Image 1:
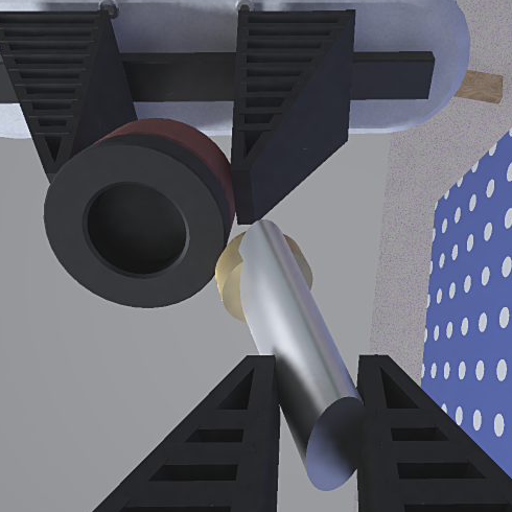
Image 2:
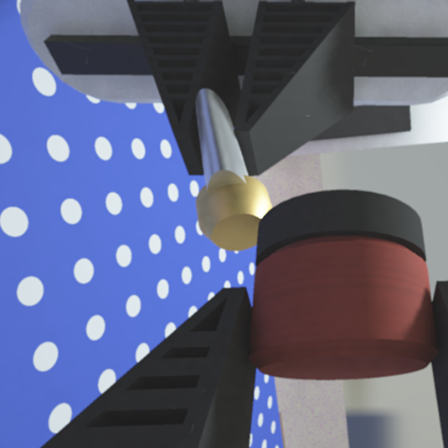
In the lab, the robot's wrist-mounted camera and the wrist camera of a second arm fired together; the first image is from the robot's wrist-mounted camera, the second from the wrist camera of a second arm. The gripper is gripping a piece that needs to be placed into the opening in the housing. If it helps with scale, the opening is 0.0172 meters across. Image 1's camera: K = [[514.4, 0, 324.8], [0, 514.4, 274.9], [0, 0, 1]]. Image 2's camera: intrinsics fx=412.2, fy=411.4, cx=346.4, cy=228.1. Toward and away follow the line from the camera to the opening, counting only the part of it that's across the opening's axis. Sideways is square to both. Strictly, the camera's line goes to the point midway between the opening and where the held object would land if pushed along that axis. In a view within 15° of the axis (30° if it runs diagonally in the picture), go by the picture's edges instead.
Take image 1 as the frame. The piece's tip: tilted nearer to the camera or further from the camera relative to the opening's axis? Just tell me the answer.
Nearer
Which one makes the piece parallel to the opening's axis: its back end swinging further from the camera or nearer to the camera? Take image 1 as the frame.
Nearer
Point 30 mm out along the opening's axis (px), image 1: [72, 320]
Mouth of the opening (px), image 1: [136, 232]
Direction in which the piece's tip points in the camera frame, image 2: [0.32, 0.72, -0.62]
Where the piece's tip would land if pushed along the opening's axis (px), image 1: [254, 250]
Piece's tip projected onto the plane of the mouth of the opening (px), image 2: [239, 243]
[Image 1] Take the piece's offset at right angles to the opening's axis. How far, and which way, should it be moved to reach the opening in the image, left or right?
20.3 mm left
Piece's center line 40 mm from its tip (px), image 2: [215, 124]
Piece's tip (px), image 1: [254, 255]
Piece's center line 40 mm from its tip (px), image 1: [335, 442]
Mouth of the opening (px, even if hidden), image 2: [340, 231]
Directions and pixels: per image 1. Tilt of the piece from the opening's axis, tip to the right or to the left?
Left
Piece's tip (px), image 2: [240, 233]
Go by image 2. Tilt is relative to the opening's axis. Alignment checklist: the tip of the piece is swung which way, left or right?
right
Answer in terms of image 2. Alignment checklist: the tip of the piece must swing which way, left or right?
left
